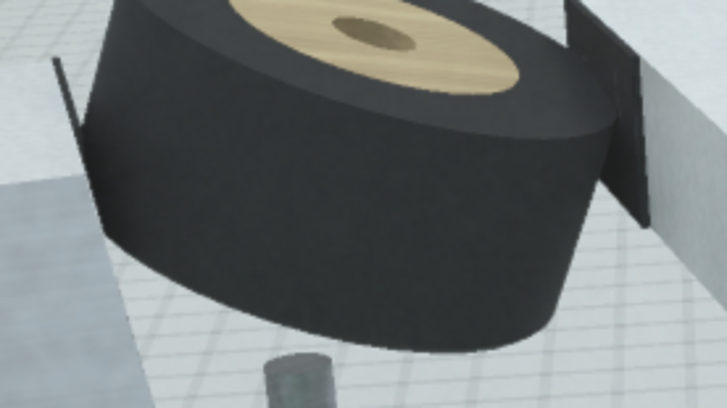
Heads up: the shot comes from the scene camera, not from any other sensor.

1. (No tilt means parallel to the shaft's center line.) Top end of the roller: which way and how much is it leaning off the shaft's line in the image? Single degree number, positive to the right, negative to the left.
21°

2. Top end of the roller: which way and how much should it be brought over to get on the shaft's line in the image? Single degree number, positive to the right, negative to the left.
-21°

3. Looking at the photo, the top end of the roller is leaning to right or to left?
right

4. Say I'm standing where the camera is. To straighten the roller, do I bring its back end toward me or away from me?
Away

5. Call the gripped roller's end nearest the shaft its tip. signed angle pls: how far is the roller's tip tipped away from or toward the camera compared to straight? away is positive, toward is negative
+5°

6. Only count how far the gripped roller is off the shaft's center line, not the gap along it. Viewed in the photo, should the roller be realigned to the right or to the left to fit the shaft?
Left

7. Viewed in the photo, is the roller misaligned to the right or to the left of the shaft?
Right
